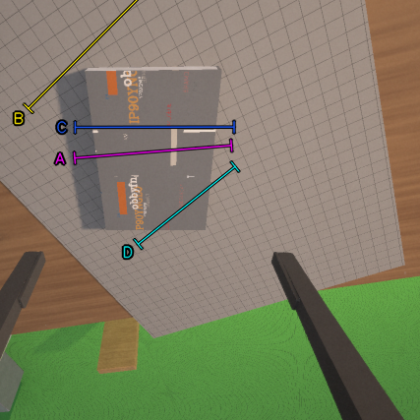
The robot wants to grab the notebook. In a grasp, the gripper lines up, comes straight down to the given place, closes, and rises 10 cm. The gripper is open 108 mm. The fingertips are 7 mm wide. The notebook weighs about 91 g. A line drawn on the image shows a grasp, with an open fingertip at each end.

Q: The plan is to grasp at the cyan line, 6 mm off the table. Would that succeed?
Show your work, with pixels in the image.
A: Open fingertips: (138, 243) and (235, 166)
Way in: clear.
The fingers overlap it by 5 mm from their tips.
They meet a corner or a slope.
That's too steep for friction to hold.
Answer: No.
